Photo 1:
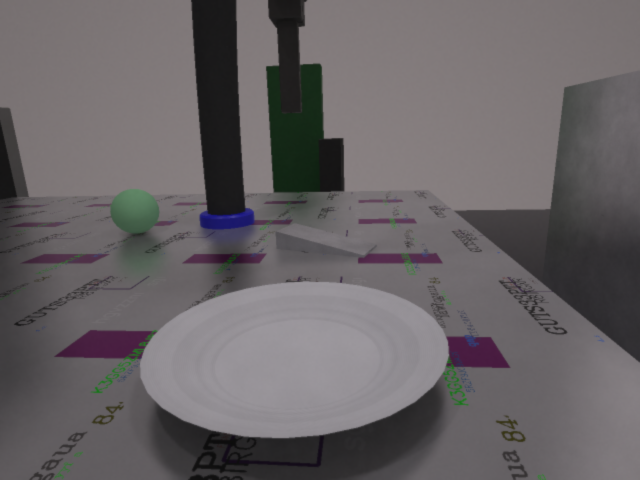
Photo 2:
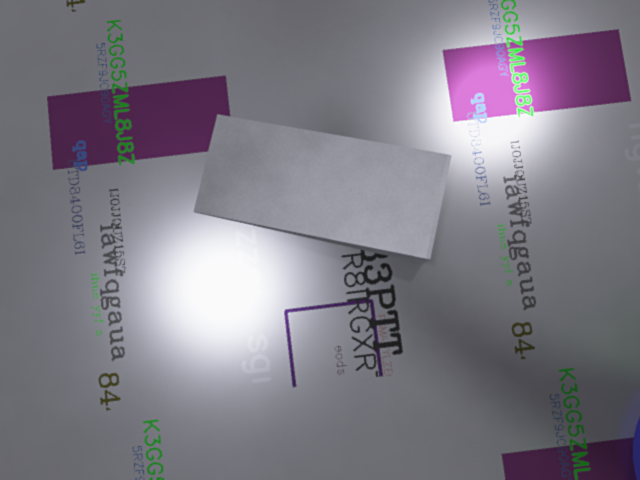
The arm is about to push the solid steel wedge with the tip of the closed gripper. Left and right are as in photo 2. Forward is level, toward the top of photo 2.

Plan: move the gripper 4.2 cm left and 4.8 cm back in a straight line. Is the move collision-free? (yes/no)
yes
